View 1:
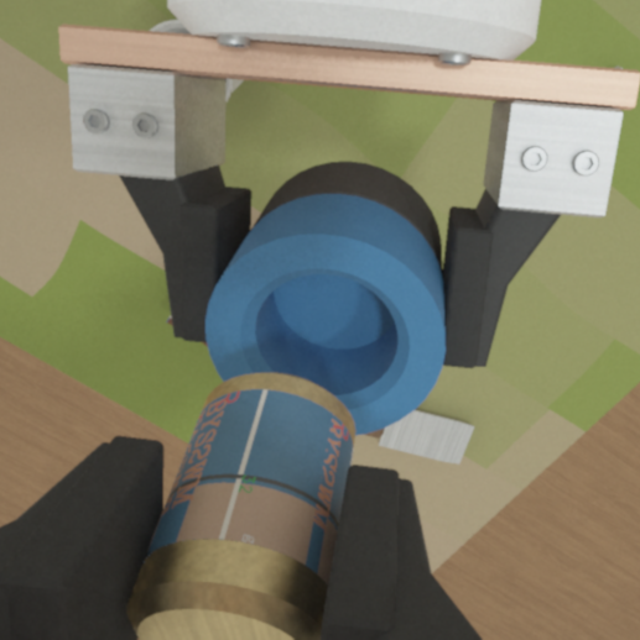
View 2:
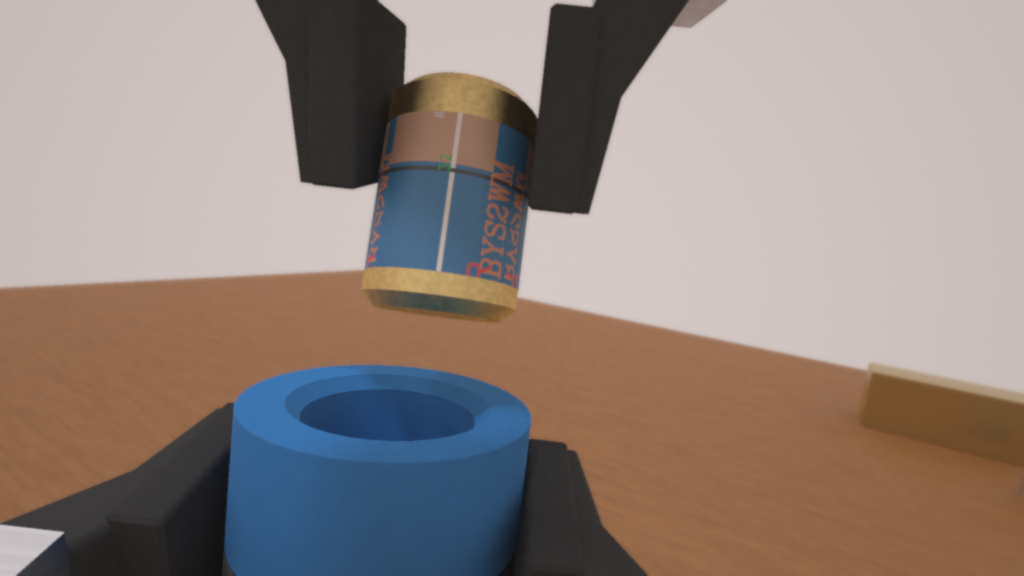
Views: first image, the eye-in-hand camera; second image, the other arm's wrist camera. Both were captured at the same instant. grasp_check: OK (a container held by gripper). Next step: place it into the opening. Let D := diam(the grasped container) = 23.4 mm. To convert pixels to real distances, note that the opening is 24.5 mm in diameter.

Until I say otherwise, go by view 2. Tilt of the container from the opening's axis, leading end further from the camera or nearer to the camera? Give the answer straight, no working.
Nearer
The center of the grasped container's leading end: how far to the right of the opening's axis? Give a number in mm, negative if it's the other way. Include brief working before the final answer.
Leading end at [438, 314], opening at [392, 401]
Gap along the axis ≈ 12.5 mm
Pushed straight in, it lands at [429, 394]
Its miss has a component of 37.0 px to the right
Scale that way ≈ 6.81 px/mm
Offset = 37.0 / 6.81 = 5.4 mm
So: 5.4
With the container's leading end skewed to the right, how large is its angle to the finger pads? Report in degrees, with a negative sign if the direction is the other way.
0
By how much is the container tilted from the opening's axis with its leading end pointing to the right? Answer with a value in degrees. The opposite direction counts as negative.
-2
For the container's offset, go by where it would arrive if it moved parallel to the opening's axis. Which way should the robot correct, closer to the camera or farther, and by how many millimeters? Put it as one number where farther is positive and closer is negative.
-4.6 mm
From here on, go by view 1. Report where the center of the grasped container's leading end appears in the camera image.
[282, 415]
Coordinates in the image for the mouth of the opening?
[324, 344]
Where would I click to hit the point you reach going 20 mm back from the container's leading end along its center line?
[251, 535]
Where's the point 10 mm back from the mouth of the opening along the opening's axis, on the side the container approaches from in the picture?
[315, 380]
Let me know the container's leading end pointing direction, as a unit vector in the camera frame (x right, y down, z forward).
[0.08, -0.64, 0.77]
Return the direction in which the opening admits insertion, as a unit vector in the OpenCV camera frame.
[0.06, -0.47, 0.88]
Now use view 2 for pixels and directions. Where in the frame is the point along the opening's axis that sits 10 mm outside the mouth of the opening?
[398, 333]
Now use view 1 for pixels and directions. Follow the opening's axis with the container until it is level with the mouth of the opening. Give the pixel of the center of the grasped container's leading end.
[296, 368]
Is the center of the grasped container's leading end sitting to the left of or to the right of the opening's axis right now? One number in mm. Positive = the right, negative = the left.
-3.4
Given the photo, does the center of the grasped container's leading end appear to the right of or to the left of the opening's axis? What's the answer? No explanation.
Left
